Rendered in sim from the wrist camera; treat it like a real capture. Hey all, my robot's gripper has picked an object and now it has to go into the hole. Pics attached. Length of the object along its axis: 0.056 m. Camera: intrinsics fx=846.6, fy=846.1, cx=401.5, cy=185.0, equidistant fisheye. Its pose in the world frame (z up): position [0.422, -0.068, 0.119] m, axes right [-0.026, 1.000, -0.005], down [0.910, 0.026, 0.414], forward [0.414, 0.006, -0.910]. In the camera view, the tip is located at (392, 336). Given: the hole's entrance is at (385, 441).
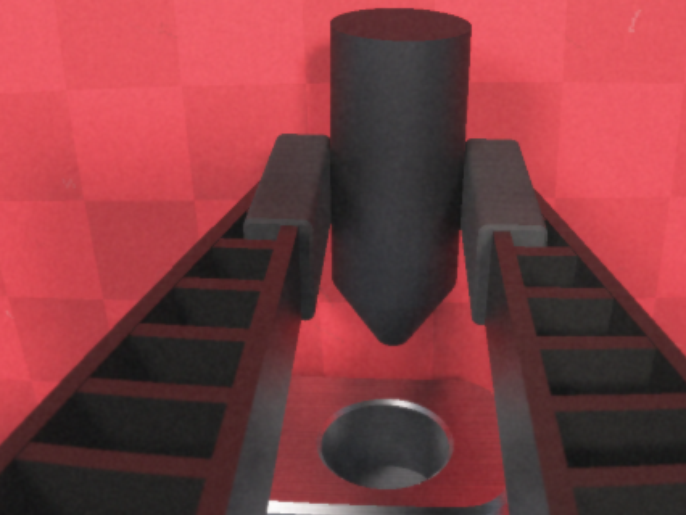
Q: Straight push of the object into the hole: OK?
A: Yes. It's lined up and straight, so slide it straight in.
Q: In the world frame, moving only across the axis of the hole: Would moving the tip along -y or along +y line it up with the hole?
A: -y
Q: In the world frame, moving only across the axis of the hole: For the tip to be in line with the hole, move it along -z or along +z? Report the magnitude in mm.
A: 0 mm
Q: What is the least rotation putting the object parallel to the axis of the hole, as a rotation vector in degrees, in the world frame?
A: [0, 0, 0]
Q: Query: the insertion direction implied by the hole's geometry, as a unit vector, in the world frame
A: [1.00, 0.00, 0.00]
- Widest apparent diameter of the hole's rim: 128 px
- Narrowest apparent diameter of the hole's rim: 84 px
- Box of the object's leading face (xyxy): [376, 327, 408, 346]
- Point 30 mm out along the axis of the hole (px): (387, 312)
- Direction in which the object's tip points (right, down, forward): [-0.03, 0.91, 0.41]
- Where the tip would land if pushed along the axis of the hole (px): (390, 440)
